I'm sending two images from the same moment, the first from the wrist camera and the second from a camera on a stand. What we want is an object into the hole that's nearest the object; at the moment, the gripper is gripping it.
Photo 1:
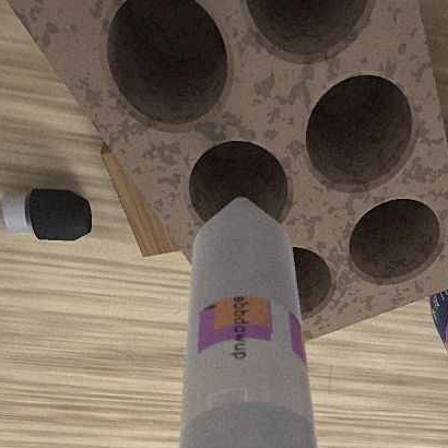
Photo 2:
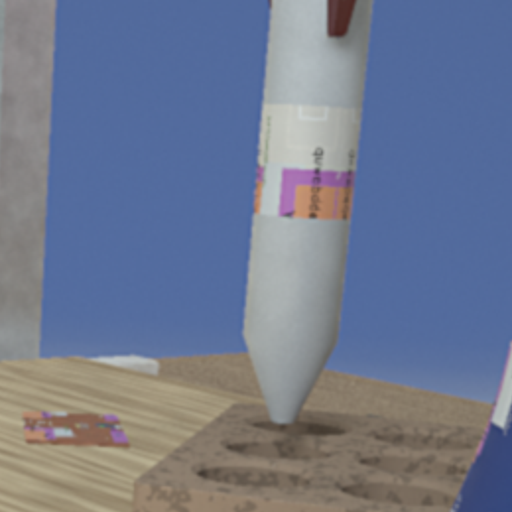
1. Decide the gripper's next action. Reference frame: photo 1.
It's lined up and straight, so slide it straight in.
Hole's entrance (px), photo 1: [238, 194]
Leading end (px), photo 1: [241, 207]
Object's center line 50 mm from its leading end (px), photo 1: [244, 309]
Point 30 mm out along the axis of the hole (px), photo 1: [239, 247]
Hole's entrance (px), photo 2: [278, 446]
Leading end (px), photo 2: [282, 421]
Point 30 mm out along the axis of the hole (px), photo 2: [286, 351]
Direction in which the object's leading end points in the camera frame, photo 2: [-0.06, 0.96, 0.26]
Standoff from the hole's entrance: 8.3 mm
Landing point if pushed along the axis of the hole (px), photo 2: [280, 447]
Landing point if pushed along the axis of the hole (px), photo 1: [241, 194]
